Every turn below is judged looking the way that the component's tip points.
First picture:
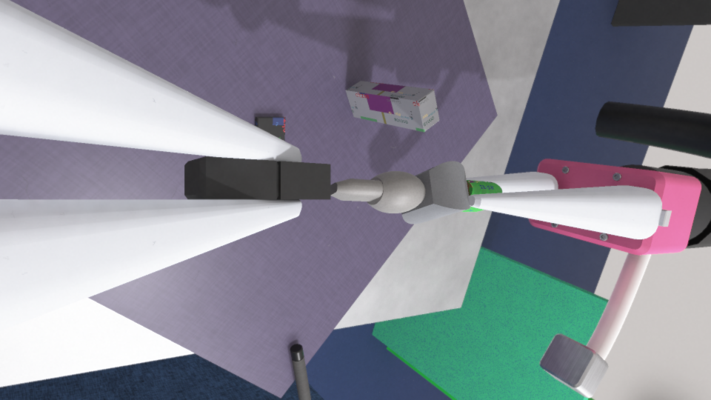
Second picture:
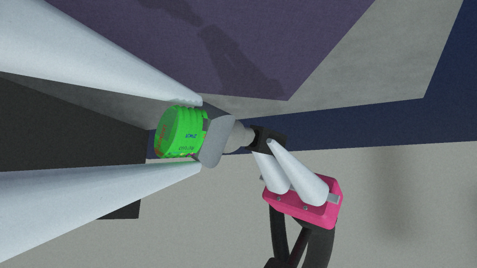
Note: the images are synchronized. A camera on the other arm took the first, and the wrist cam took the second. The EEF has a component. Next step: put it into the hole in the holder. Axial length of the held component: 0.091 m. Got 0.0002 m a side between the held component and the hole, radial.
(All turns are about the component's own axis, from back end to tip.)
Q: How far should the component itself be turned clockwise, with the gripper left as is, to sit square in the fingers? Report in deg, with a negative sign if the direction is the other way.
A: -24
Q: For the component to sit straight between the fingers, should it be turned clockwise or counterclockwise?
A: Counterclockwise
